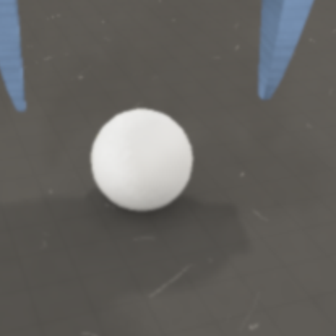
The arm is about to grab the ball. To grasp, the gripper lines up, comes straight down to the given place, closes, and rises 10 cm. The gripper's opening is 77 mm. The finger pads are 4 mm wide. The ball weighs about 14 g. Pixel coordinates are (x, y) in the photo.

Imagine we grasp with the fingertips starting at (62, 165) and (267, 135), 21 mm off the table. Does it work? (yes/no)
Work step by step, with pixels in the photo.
Way in: clear.
The fingers overlap it by 14 mm from their tips.
Width at the pads: 34 mm
Once gripped, the pads press on it about 15° from head-on.
Weight: about 14 g
Center of mass: (141, 160), 2 mm horizontally from the middle of where it's gripped
The pads can hold that.
Answer: yes
